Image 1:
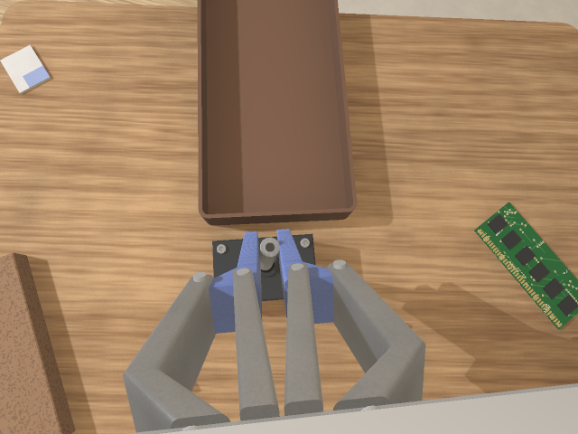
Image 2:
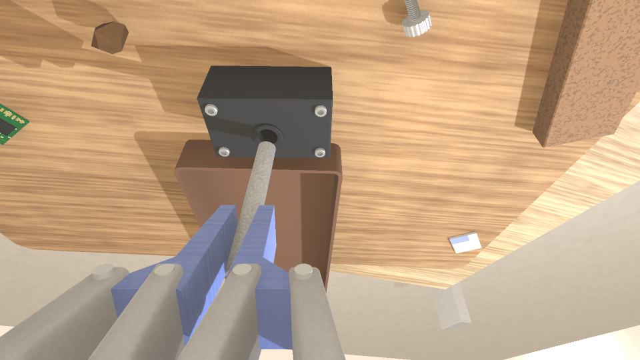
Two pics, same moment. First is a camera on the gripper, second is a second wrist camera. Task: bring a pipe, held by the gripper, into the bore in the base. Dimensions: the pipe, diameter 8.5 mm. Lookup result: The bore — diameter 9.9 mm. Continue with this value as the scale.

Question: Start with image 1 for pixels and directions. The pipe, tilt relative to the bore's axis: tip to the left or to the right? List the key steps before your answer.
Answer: Tip at [265, 263]
50 mm back along its center line: [268, 251]
If it were straight, that would be at [262, 252]
The difference has a component of 5.8 px to the right
At about 2.19 px/mm, that's 5.8 / 2.19 = 2.6 mm
Its rear end leans asin(2.6 / 50) = 3° that way, so its tip points to the left
So: Left
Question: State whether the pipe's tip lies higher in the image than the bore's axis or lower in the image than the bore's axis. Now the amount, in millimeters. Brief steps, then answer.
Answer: Tip at [265, 263], bore at [266, 264]
Gap along the axis ≈ 7.5 mm
Pushed straight in, it lands at [265, 264]
Its miss has a component of 0.0 px toward the bottom of the picture
Scale that way ≈ 1.67 px/mm
Offset = 0.0 / 1.67 = 0.0 mm
So: 0.0 mm
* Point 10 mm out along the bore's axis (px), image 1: [266, 262]
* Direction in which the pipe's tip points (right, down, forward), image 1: [-0.09, 0.22, 0.97]
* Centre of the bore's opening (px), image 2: [267, 137]
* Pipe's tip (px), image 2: [267, 147]
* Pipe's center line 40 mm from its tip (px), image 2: [250, 216]
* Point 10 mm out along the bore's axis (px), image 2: [265, 151]
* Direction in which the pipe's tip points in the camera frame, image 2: [0.05, -0.75, 0.65]
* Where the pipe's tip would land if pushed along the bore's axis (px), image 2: [268, 137]
